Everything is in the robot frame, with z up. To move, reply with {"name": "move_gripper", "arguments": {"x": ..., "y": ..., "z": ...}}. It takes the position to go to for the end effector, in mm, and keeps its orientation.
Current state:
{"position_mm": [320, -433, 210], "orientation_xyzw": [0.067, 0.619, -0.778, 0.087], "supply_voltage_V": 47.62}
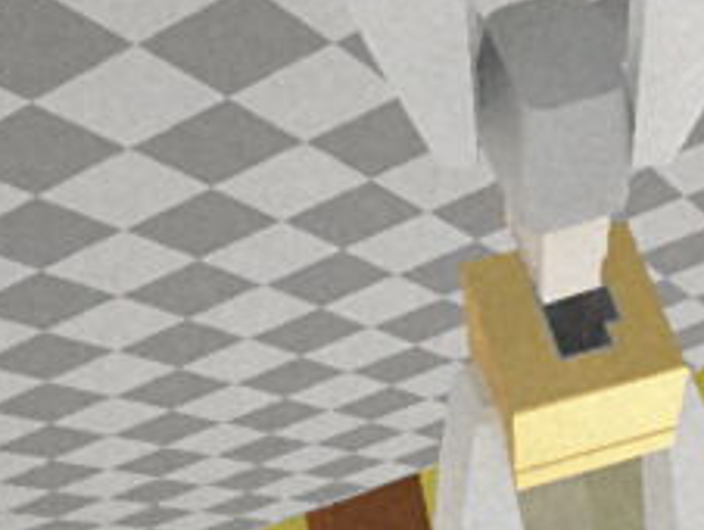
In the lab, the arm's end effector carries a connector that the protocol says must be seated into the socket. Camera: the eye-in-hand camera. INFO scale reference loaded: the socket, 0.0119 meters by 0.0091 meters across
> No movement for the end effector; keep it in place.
{"name": "move_gripper", "arguments": {"x": 320, "y": -433, "z": 210}}
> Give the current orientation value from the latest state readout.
[0.067, 0.619, -0.778, 0.087]
